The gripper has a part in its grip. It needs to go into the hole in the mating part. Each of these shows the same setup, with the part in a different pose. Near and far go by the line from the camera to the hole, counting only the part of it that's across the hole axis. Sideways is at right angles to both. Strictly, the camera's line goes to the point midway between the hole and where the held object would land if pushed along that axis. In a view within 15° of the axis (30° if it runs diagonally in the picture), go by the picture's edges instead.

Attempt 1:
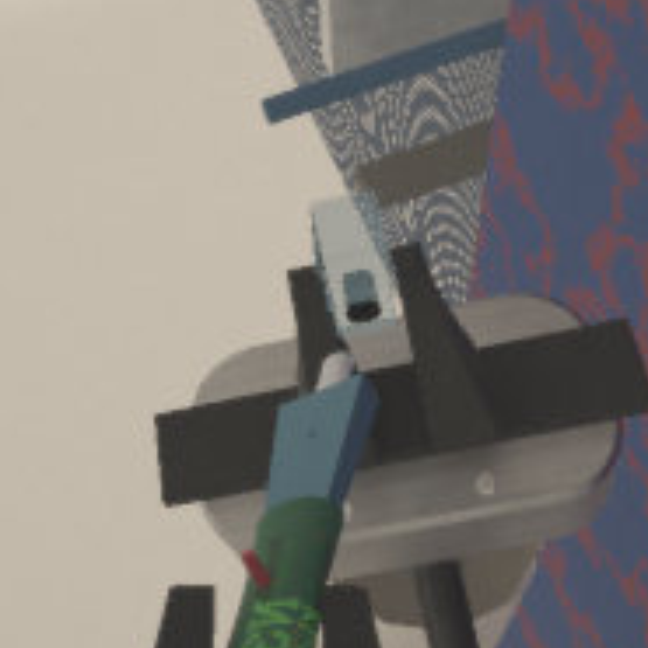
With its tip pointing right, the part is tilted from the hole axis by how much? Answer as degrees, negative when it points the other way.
10.7
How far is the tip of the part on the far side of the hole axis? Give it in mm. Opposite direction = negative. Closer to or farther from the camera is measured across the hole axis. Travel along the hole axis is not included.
5.0
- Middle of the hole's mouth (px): (363, 312)
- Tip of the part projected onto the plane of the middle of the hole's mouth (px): (336, 341)
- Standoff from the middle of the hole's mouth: 6.8 mm

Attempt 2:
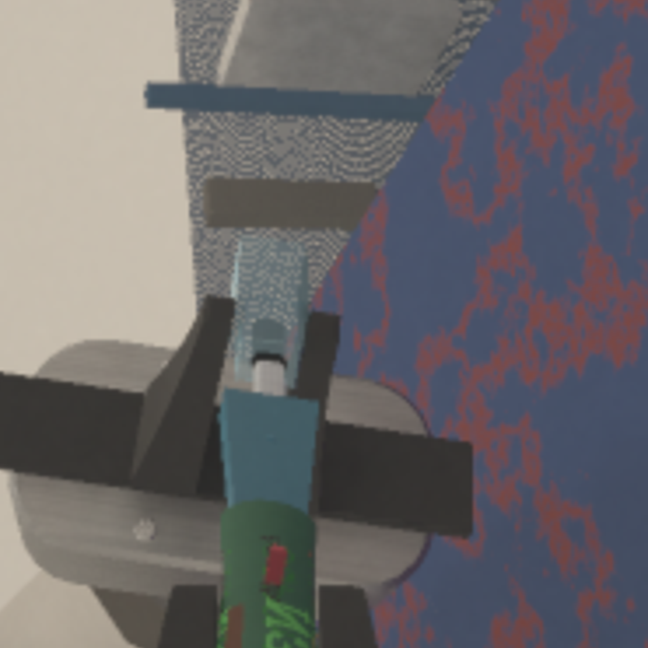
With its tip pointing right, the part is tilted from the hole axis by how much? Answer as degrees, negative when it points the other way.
0.0
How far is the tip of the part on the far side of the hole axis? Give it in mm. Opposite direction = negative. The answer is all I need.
0.1
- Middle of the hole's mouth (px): (268, 363)
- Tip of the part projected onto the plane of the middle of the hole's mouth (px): (269, 363)
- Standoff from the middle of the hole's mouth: 1.8 mm

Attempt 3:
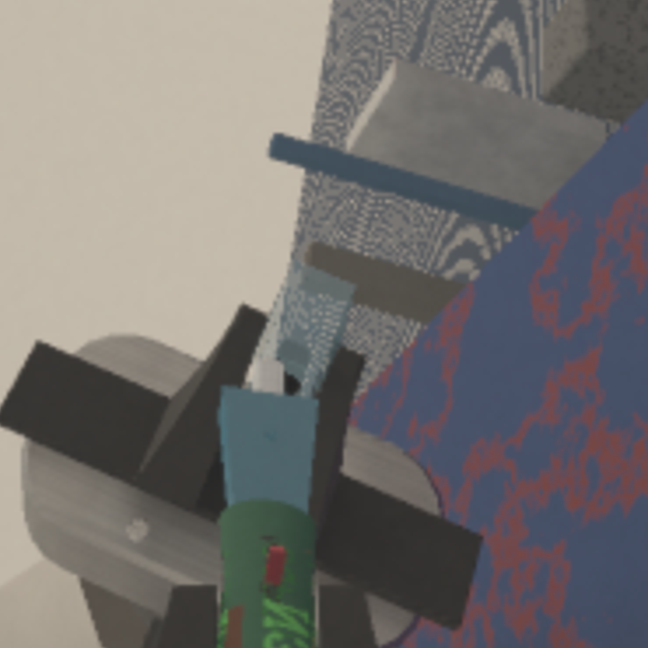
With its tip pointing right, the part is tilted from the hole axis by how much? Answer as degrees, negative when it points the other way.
-10.9
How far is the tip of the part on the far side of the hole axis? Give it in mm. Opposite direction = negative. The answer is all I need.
-2.8
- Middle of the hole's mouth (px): (283, 383)
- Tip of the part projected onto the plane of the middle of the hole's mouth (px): (270, 361)
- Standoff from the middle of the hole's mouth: 2.0 mm

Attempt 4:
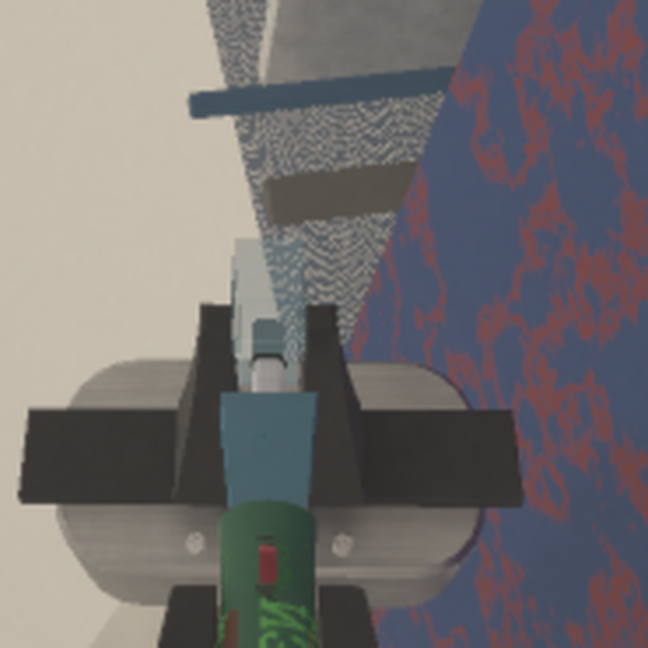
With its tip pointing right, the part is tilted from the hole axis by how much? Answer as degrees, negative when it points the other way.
0.0
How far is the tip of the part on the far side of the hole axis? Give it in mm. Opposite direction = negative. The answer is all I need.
0.0
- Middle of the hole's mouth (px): (268, 363)
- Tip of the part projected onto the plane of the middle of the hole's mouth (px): (268, 363)
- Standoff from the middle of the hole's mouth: 0.9 mm

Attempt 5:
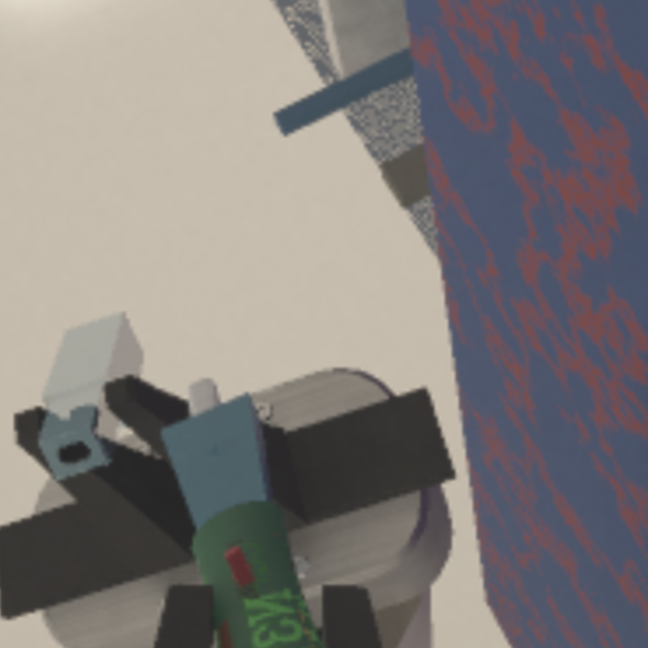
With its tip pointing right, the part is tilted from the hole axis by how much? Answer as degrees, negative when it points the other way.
-9.4
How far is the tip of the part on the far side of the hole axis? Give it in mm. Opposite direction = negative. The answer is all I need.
-21.9
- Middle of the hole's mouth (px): (73, 453)
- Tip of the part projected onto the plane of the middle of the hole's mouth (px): (203, 369)
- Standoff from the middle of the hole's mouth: 6.0 mm

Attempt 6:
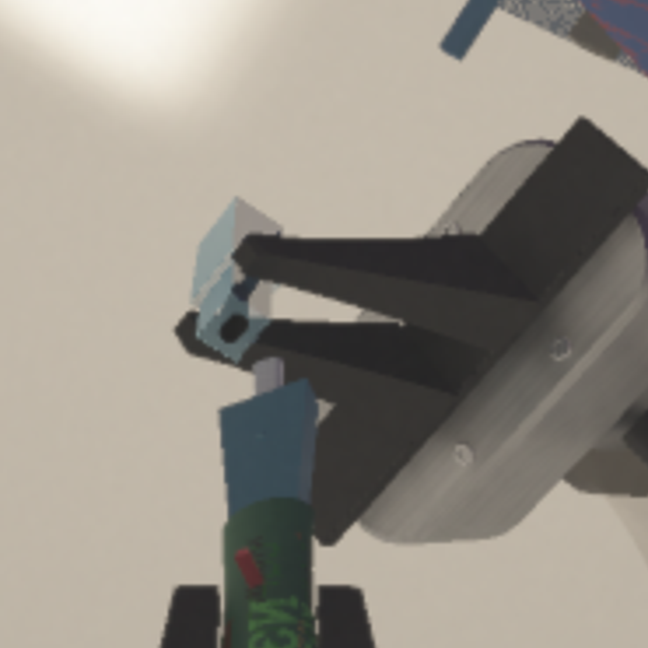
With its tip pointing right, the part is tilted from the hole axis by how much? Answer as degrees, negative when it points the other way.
0.0
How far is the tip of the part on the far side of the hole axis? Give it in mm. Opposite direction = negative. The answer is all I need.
4.2
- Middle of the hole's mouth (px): (233, 328)
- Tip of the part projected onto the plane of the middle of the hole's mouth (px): (268, 351)
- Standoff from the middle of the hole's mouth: 5.1 mm

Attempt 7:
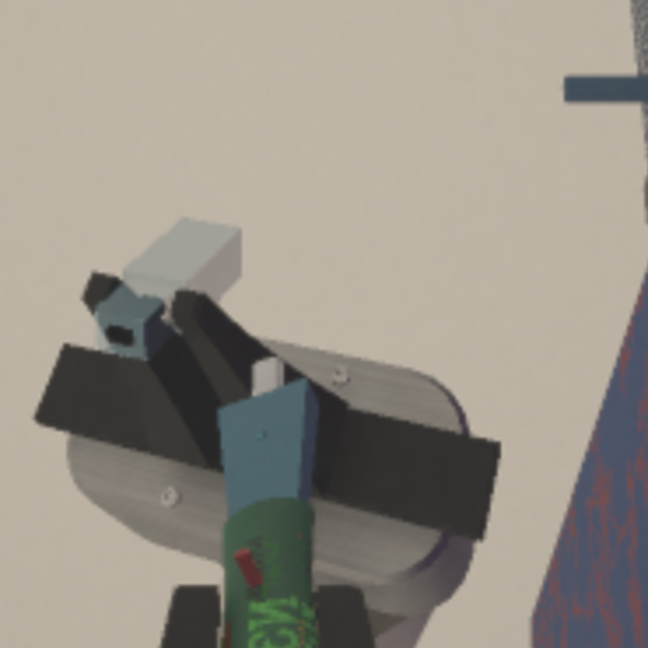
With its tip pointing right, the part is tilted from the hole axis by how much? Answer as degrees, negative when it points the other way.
-16.5
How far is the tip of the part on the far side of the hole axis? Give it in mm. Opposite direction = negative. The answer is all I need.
-20.1
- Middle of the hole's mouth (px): (120, 335)
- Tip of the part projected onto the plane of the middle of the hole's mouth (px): (274, 359)
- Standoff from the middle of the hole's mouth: 2.5 mm

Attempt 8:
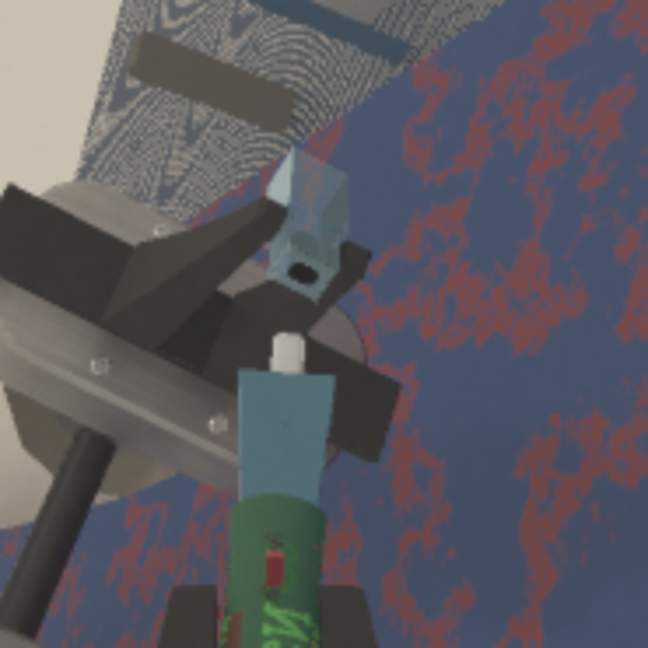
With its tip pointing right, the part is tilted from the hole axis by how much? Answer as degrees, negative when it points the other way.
0.0
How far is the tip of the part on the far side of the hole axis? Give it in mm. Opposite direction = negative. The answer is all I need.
-1.3
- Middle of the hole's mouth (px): (303, 274)
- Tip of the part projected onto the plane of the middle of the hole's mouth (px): (293, 267)
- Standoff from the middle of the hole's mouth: 24.2 mm
